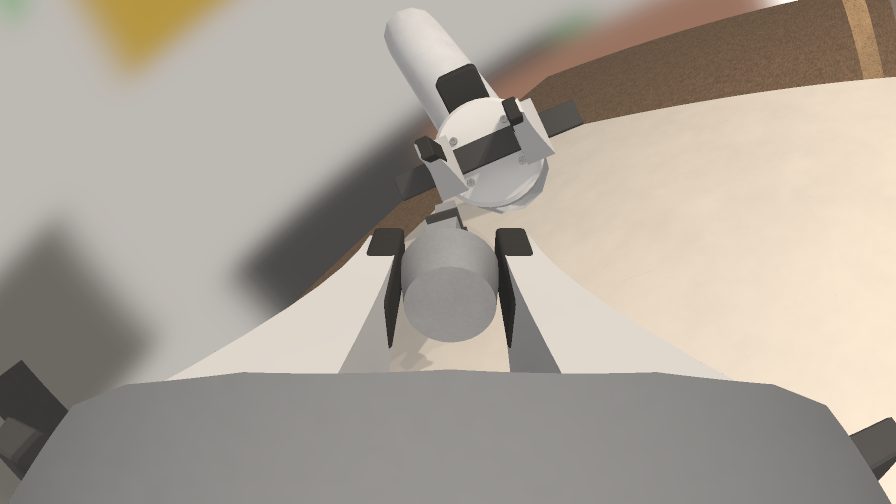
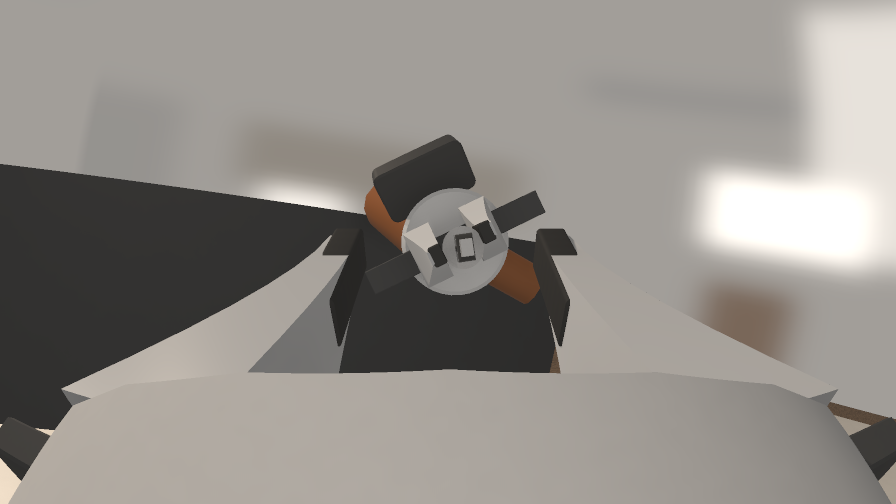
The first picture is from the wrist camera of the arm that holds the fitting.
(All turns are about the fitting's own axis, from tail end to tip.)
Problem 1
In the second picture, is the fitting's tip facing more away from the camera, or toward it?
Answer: toward
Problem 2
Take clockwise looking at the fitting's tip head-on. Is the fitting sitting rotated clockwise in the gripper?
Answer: yes
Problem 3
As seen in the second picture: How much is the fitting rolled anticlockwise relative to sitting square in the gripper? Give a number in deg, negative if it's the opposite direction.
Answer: -17
